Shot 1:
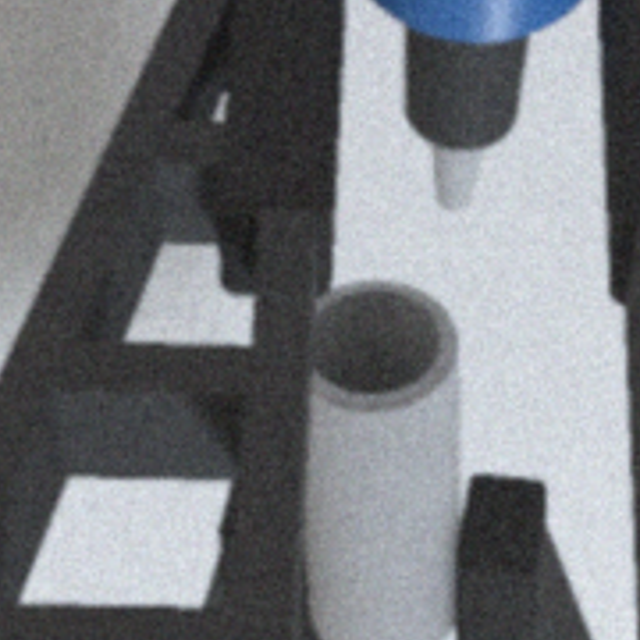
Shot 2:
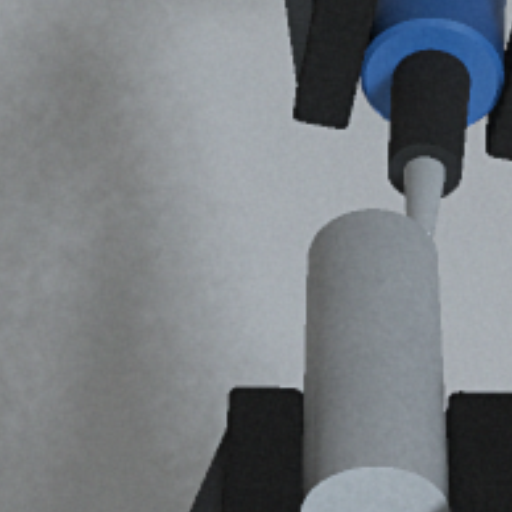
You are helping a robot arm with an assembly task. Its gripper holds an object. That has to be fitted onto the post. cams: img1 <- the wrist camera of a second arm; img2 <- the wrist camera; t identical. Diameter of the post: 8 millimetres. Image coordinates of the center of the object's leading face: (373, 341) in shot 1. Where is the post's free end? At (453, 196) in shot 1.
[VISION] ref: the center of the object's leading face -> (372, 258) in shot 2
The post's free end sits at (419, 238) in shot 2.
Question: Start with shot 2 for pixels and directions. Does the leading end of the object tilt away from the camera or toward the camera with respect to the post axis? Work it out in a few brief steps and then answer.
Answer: If it were straight, the object would be seen about 45° from end-on
It's seen about 40° from end-on
Its tail end leans 45 - 40 = 5° toward the camera, so its leading end points away from the camera
=> Away
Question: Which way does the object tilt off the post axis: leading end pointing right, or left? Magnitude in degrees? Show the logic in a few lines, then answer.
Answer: Leading end at (372, 258)
20 mm back along its center line: (374, 422)
If it were straight, that would be at (356, 435)
The difference has a component of 17.4 px right
At about 12.48 px/mm, that's 17.4 / 12.48 = 1.4 mm
Its tail end leans asin(1.4 / 20) = 4° that way, so its leading end points left
=> Left, 4°
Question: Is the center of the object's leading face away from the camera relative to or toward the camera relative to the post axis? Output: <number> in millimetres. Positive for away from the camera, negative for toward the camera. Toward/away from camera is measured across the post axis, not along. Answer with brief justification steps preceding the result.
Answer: Shot 2: leading end at (372, 258), post at (419, 238)
Shot 1: leading end at (373, 341), post at (453, 196)
Let g be the gap along the axis, d the offset away from shot 2's camera, and s the offset to the right in shot 2
s ≈ -4.1 mm
In shot 2 it looks 2.0 mm out along the axis: 0.69 g + 0.72 d + 0.01 s = 2.0
In shot 1 it looks 10.0 mm out along the axis: 0.62 g - 0.78 d + 0.06 s = 10.0
Solving: g = 9.1 mm, d = -5.9 mm
=> -5.9
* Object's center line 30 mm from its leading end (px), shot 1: (386, 600)
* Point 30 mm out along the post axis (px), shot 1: (434, 446)
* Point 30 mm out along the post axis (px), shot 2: (401, 493)
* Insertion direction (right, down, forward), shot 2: [0.08, -0.81, 0.58]
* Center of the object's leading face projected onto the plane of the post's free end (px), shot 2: (379, 187)
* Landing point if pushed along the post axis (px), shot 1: (377, 259)
